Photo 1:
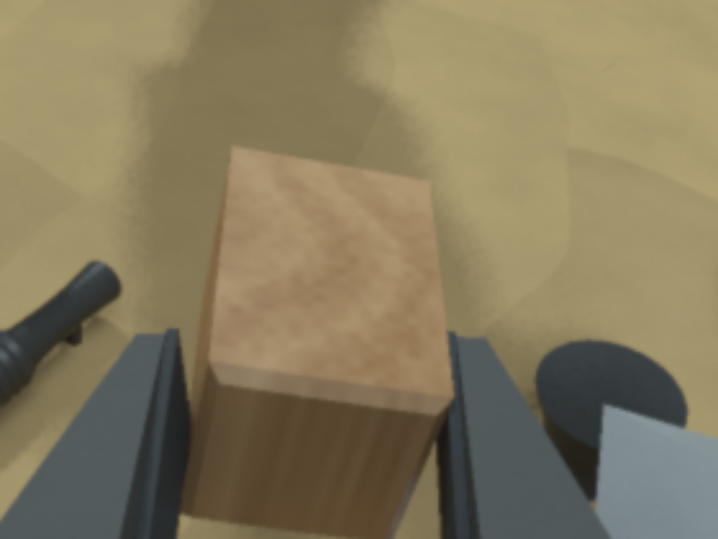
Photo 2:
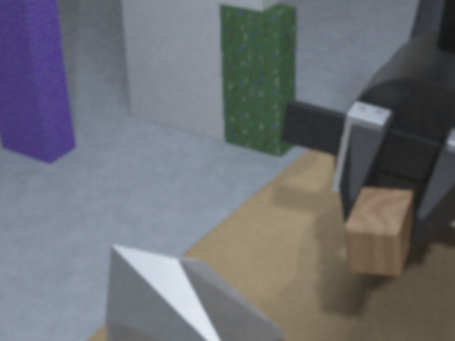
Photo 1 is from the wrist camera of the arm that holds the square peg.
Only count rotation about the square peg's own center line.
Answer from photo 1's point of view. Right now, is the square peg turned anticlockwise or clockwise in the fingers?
clockwise

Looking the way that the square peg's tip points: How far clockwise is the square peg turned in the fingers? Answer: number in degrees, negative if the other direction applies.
12

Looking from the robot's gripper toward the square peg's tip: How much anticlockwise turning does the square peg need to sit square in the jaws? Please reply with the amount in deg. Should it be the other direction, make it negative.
12

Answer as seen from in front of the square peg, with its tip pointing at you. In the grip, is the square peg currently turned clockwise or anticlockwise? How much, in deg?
anticlockwise, 12°
